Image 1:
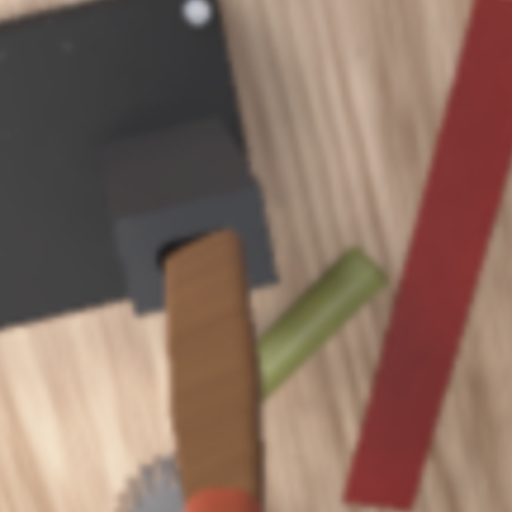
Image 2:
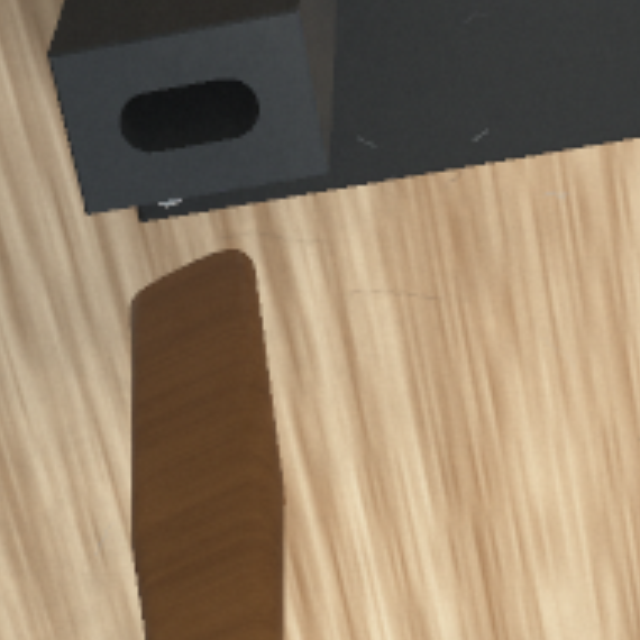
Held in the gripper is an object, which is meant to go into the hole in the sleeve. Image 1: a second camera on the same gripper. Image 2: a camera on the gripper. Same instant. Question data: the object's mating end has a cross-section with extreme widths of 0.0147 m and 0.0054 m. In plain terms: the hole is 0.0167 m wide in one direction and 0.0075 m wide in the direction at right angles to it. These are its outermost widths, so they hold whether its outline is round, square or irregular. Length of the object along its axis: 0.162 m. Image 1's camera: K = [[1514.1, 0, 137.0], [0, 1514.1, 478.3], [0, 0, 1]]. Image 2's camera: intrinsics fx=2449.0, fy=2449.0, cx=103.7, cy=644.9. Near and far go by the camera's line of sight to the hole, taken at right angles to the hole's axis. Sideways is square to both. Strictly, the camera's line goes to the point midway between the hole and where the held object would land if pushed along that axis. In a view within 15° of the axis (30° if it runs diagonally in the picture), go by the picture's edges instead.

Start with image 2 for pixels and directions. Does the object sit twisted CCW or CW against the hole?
It sits twisted 15° CCW.
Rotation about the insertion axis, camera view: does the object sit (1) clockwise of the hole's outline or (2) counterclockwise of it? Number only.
2
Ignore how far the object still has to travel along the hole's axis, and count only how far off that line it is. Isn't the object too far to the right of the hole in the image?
Yes
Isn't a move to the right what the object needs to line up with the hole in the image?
No
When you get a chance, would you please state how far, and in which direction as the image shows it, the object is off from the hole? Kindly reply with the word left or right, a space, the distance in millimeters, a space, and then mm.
right 3.3 mm
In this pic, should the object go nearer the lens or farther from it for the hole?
Nearer
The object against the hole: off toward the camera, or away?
away
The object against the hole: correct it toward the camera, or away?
toward the camera
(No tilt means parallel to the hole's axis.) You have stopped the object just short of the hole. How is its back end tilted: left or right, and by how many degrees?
Right, 4°
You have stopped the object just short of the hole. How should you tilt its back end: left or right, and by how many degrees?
Left, 4°
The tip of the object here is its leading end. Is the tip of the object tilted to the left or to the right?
The tip is tilted to the left.
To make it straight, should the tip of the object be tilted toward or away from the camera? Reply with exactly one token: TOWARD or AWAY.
TOWARD
